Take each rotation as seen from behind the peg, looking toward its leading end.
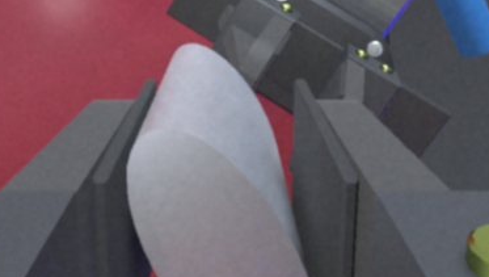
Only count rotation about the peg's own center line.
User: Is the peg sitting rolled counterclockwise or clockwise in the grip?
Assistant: counterclockwise
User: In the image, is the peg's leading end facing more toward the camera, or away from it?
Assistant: away
